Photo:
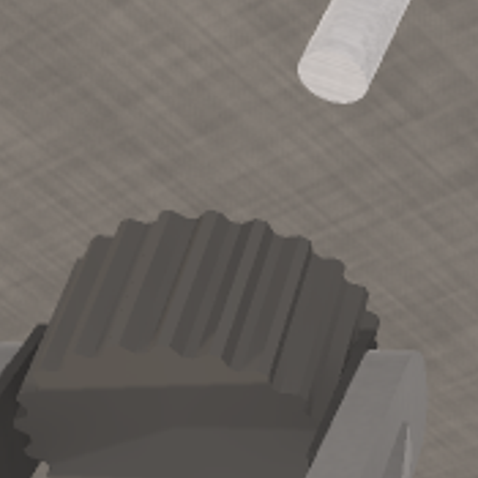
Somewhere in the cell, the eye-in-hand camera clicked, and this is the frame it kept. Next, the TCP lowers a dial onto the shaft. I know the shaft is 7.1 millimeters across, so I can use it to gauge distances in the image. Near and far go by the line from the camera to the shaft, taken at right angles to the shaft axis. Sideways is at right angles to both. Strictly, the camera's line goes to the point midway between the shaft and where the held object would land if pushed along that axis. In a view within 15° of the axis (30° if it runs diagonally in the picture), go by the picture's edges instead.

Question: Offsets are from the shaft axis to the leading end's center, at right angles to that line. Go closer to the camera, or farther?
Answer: Farther.
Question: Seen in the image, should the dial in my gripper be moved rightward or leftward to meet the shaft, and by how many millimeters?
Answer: Leftward, 0.9 mm
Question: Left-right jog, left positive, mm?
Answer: 0.9 mm
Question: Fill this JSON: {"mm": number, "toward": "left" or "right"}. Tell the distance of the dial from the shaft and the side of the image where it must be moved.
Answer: {"mm": 0.9, "toward": "left"}
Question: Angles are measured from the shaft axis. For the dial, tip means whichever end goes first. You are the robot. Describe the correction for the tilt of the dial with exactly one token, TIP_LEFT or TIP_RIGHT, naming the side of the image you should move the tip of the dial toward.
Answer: TIP_RIGHT
